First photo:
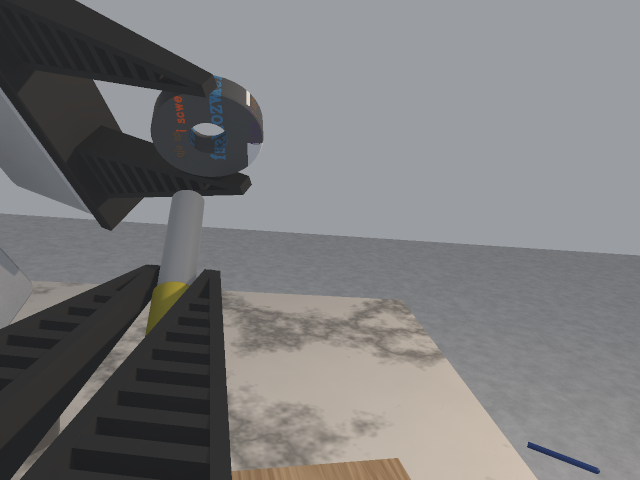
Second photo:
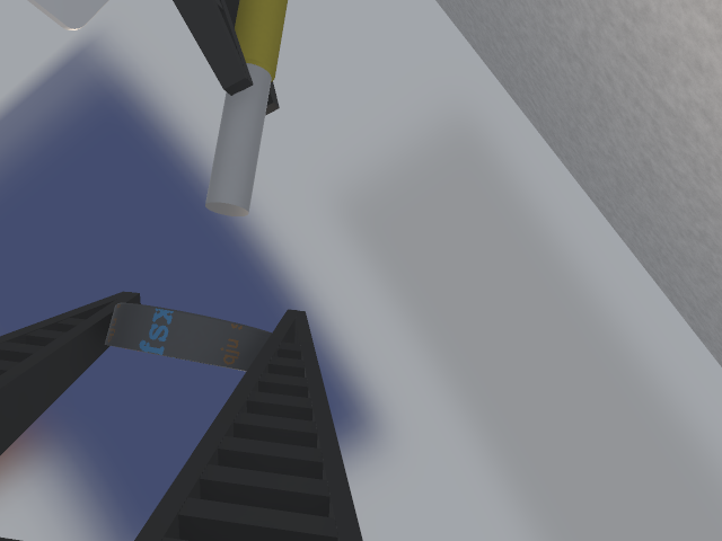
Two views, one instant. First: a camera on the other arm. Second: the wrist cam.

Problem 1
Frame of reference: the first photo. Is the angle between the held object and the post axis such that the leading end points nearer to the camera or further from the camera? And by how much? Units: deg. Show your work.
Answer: Leading end at (208, 138)
10 mm back along its center line: (209, 113)
If it were straight, that would be at (210, 115)
The difference has a component of 1.7 px nearer to the camera
At about 3.16 px/mm, that's 1.7 / 3.16 = 0.5 mm
Its back end leans asin(0.5 / 10) = 3° that way, so its leading end points further from the camera
=> 3° further
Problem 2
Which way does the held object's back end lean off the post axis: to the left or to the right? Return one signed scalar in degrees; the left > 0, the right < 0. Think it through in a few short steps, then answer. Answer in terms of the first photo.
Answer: Leading end at (208, 138)
10 mm back along its center line: (209, 113)
If it were straight, that would be at (210, 115)
The difference has a component of 1.2 px to the left
At about 3.9 px/mm, that's 1.2 / 3.9 = 0.3 mm
Its back end leans asin(0.3 / 10) = 2° that way, so its leading end points to the right
=> 2
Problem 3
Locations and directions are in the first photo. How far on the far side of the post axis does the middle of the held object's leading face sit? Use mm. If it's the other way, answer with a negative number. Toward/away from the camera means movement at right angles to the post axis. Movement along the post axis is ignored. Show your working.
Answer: The first photo: leading end at (208, 138), post at (188, 201)
The second photo: leading end at (201, 321), post at (227, 209)
Let g be the gap along the axis, d the offset away from the first photo's camera, and s the offset to the right in the first photo
s ≈ 2.7 mm
In the first photo it looks 16.4 mm out along the axis: 0.71 g - 0.71 d + 0.01 s = 16.4
In the second photo it looks 19.7 mm out along the axis: 0.96 g - 0.19 d + 0.2 s = 19.7
Solving: g = 19.2 mm, d = -3.9 mm
=> -3.9
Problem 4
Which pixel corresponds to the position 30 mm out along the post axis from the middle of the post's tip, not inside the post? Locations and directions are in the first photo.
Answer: (198, 123)
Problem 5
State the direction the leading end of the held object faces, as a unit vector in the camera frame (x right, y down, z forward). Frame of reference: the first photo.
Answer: [0.09, 0.79, -0.61]
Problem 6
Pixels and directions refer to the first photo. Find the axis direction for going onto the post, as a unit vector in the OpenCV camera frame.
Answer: [0.07, 0.75, -0.66]
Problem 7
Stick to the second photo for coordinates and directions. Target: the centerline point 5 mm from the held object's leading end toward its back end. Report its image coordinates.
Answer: (194, 350)
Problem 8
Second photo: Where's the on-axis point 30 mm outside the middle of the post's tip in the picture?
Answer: (195, 387)
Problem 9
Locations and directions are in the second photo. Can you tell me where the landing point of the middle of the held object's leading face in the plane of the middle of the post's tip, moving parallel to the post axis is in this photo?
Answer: (220, 215)
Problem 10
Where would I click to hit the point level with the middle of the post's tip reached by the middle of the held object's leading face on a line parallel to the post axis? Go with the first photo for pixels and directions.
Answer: (202, 190)
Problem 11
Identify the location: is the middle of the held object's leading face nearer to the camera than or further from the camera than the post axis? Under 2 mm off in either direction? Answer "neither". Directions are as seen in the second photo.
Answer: further
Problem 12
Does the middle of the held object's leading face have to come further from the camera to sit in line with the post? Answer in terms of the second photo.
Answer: no
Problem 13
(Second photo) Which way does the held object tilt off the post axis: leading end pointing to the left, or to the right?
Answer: right
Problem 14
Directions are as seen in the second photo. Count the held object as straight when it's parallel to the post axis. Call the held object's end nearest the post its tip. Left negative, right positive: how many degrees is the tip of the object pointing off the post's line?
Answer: 3°
